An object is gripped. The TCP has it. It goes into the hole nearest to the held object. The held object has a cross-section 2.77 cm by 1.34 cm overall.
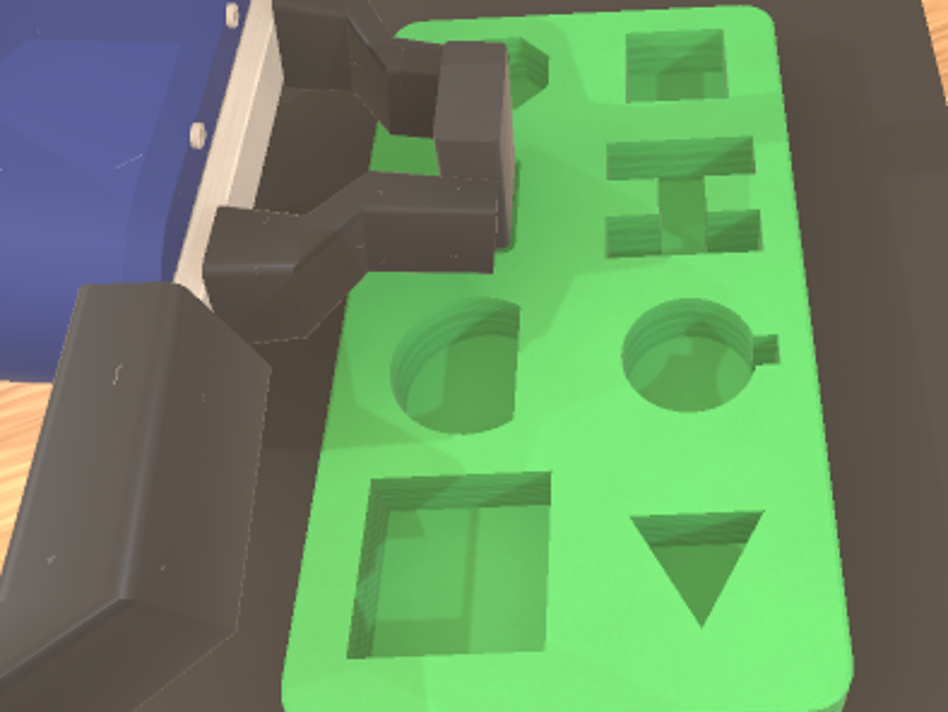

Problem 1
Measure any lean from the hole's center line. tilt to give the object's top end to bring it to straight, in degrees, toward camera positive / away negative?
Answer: -5°
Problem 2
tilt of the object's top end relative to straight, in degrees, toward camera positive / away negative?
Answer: +5°
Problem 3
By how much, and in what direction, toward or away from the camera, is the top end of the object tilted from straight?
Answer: 5° toward the camera
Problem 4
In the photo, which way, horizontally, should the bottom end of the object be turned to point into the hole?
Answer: Right
